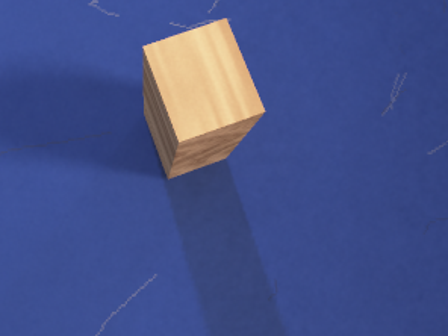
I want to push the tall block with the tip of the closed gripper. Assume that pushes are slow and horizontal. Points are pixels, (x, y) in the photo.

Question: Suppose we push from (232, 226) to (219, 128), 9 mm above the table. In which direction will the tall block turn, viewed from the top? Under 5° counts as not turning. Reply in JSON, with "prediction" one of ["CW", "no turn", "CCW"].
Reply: {"prediction": "CCW"}
